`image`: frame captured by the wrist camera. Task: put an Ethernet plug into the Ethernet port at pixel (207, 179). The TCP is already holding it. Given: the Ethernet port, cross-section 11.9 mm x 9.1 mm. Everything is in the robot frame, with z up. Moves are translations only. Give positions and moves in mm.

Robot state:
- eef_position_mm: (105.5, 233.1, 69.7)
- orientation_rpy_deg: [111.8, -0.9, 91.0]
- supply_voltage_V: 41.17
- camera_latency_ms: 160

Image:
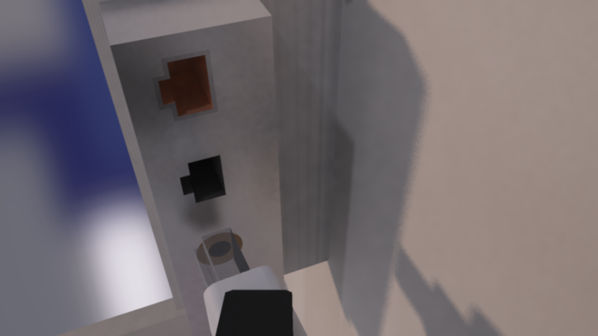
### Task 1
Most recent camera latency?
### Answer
160 ms
